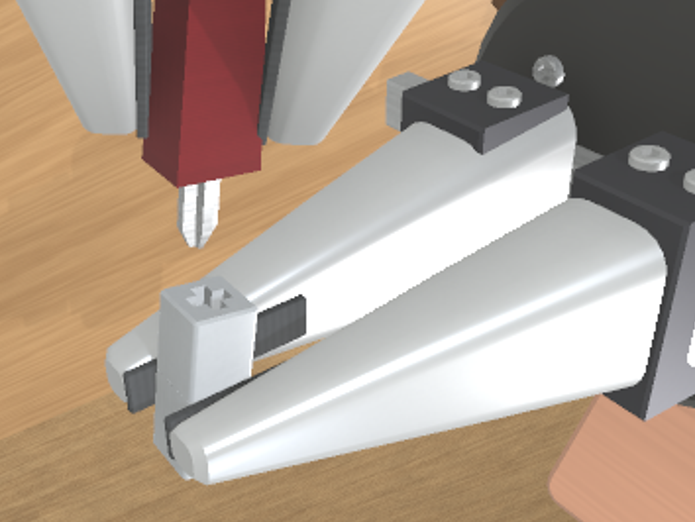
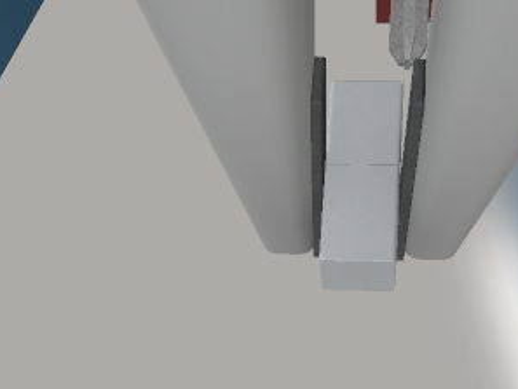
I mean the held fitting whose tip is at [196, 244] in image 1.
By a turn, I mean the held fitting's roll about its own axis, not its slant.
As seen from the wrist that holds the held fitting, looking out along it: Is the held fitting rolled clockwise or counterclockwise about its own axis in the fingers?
Counterclockwise
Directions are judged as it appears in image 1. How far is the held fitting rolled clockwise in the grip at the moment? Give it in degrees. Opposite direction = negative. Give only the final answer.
-31
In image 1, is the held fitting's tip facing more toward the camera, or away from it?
Away
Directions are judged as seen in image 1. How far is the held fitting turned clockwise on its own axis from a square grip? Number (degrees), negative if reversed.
-31
